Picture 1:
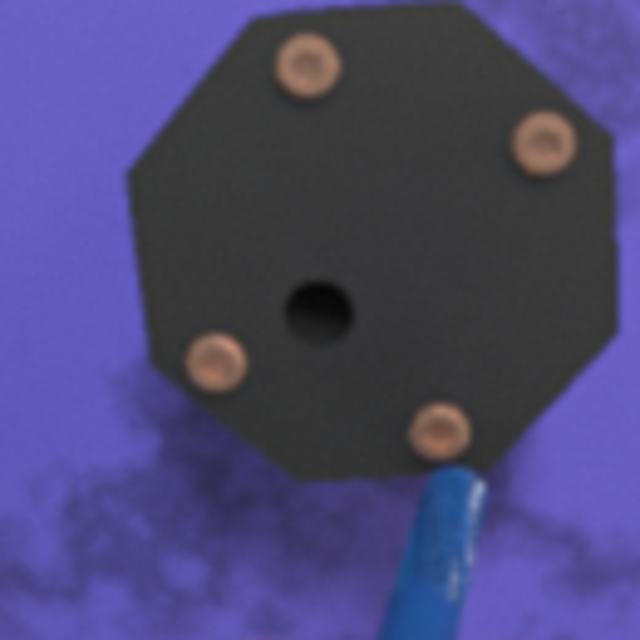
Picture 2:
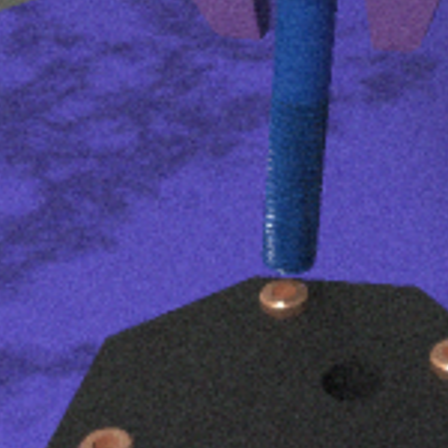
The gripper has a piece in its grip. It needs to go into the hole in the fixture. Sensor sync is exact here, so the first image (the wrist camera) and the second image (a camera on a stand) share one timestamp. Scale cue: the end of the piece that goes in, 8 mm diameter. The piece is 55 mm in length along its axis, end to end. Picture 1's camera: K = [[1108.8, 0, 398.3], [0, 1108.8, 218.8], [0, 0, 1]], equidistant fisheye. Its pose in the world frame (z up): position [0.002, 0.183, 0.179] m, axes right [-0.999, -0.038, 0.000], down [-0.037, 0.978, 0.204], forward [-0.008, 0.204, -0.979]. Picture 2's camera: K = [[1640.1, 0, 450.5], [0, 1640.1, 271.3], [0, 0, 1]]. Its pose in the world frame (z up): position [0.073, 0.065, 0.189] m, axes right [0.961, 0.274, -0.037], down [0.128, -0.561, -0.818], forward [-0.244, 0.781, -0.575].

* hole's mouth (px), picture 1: (319, 313)
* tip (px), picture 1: (454, 494)
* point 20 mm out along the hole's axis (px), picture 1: (305, 370)
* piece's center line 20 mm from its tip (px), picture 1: (434, 574)
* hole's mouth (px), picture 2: (353, 380)
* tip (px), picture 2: (288, 259)
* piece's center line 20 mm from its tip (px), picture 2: (297, 143)
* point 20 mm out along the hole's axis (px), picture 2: (341, 255)
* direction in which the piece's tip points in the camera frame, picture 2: [-0.12, 0.79, 0.60]
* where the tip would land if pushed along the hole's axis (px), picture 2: (290, 269)
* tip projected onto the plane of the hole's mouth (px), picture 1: (454, 488)
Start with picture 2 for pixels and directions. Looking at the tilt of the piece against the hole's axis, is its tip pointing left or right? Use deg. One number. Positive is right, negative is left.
-8
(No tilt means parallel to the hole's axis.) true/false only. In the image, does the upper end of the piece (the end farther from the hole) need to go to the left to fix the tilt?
true
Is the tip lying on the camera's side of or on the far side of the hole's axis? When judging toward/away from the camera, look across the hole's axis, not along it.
far side
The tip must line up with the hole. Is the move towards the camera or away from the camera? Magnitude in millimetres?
27.1 mm towards
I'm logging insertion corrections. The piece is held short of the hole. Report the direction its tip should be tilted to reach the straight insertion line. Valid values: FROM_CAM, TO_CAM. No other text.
TO_CAM
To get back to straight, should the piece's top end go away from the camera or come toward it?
Away
